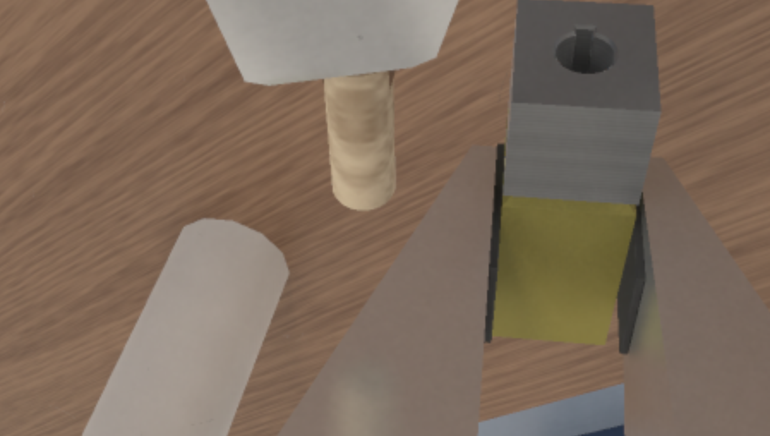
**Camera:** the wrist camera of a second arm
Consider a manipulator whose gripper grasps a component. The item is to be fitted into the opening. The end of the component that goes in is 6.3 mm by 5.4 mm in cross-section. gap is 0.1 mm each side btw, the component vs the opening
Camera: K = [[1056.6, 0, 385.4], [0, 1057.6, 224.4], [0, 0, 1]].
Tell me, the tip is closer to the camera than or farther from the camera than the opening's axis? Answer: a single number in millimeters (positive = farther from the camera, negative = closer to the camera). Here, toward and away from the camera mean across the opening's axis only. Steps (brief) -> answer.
Tip at (364, 188), opening at (585, 51)
Gap along the axis ≈ 0.2 mm
Pushed straight in, it lands at (364, 189)
Its miss has a component of 148.8 px closer to the camera
Scale that way ≈ 7.65 px/mm
Offset = 148.8 / 7.65 = 19.5 mm
Answer: -19.5

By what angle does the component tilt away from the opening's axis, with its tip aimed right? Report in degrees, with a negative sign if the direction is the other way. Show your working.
Tip at (364, 188)
10 mm back along its center line: (359, 102)
If it were straight, that would be at (358, 103)
The difference has a component of 0.8 px right
At about 12.52 px/mm, that's 0.8 / 12.52 = 0.1 mm
Its back end leans asin(0.1 / 10) = 1° that way, so its tip points left
Answer: -1

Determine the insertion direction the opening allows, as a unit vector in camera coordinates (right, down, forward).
[0.03, 0.64, 0.77]
